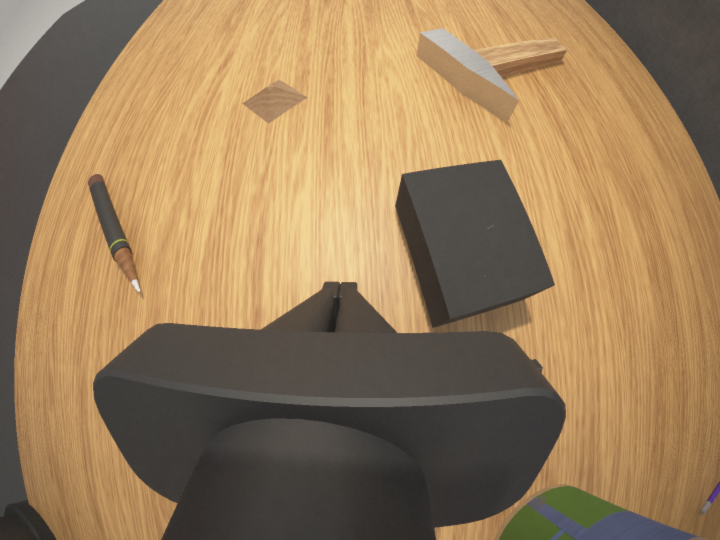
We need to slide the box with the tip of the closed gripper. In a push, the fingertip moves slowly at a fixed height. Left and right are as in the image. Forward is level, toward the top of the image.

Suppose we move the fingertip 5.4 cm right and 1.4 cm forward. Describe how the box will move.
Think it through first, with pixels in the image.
The push goes from (340, 297) to (438, 271).
In the image, it goes mostly right.
The center of mass is at (470, 241). Projected to the push's height, it's at (463, 248).
The push's line passes below the center of mass.
Pushing right, below the center of mass, turns it counterclockwise.
Answer: It slides, and turns counterclockwise by about 15° (seen from above).
